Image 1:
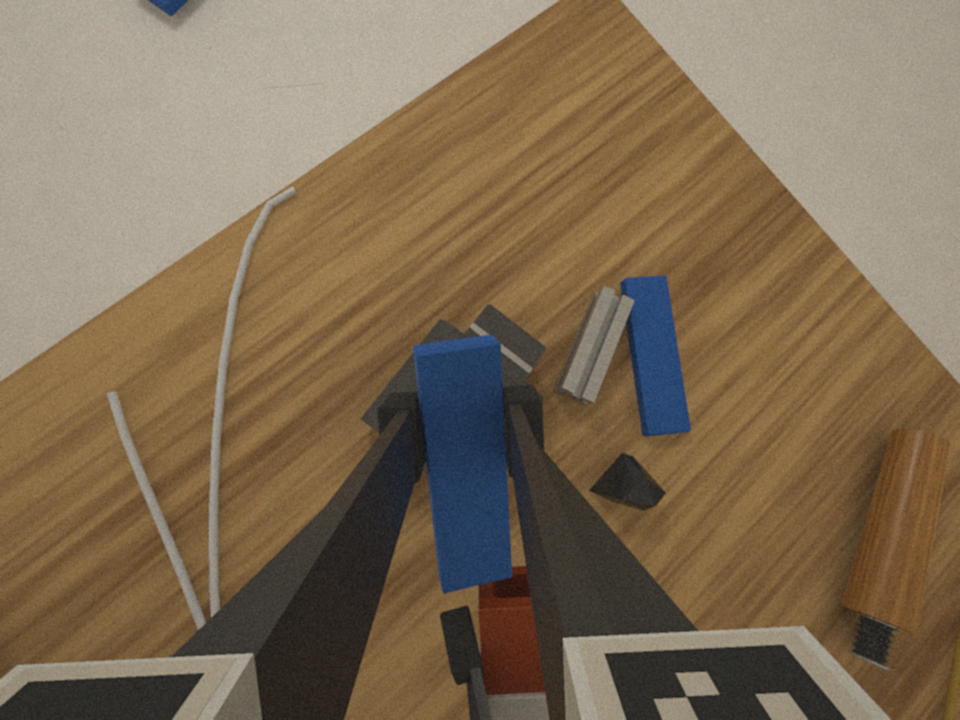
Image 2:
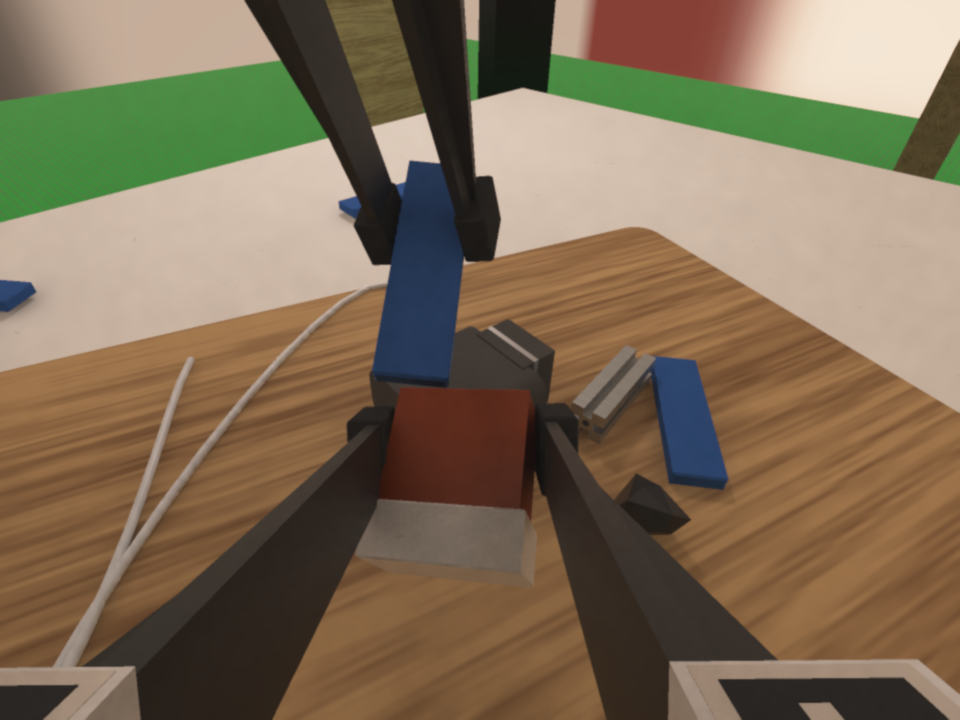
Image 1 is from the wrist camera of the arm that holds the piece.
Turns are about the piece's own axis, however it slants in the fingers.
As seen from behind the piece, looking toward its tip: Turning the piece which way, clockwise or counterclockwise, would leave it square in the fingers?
clockwise

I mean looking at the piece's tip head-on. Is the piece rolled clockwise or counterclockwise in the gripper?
clockwise

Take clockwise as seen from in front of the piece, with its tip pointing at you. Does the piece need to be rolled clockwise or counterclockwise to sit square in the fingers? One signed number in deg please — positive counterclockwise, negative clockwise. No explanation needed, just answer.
14
